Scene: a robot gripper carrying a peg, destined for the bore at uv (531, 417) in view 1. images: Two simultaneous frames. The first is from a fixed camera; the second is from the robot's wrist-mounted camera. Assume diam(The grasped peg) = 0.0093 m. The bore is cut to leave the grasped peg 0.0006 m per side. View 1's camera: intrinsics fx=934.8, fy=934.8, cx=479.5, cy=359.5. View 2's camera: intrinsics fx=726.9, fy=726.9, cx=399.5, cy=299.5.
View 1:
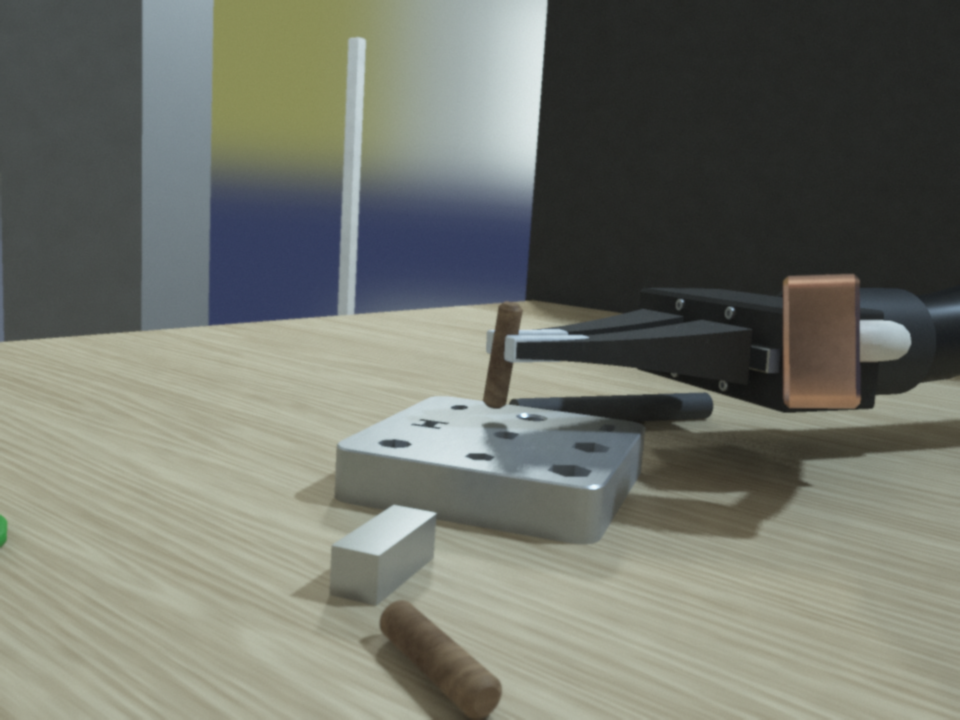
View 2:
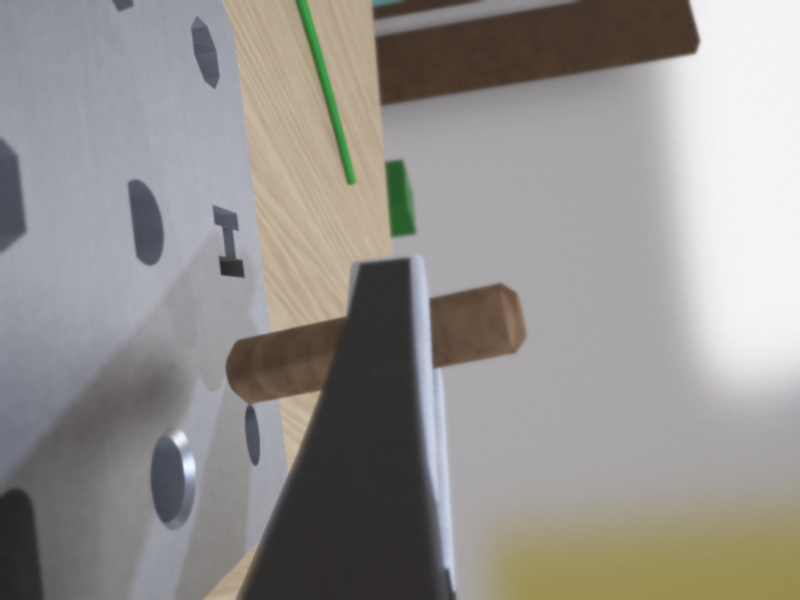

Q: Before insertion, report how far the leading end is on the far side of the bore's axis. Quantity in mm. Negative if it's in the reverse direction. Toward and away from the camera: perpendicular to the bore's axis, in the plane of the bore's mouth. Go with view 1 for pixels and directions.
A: -8

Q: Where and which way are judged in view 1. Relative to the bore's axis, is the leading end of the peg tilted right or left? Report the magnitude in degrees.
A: left, 6 degrees

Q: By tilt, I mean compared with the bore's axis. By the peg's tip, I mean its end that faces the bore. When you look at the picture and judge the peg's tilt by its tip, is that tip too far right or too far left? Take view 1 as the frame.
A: The tip is too far left.

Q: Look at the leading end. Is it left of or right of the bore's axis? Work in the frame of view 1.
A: left

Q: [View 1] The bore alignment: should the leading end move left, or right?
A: right

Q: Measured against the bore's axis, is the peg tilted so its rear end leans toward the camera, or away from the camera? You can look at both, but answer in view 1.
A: toward

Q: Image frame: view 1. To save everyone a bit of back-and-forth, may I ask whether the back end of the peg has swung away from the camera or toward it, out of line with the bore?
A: Toward

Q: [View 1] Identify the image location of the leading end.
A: [493, 406]

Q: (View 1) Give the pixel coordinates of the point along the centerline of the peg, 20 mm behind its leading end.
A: [502, 357]

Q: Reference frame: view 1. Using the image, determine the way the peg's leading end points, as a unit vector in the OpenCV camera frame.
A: [-0.16, 0.95, 0.28]

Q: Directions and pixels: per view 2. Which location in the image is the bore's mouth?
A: [174, 477]

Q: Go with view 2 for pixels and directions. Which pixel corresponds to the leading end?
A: [236, 373]

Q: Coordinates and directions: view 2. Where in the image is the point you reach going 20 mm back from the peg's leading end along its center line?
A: [368, 346]

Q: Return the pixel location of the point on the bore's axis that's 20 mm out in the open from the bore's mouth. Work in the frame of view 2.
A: [329, 461]

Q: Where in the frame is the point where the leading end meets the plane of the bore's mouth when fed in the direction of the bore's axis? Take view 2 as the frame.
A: [202, 377]

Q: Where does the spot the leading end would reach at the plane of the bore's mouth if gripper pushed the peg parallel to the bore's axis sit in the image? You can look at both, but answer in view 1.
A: [492, 419]
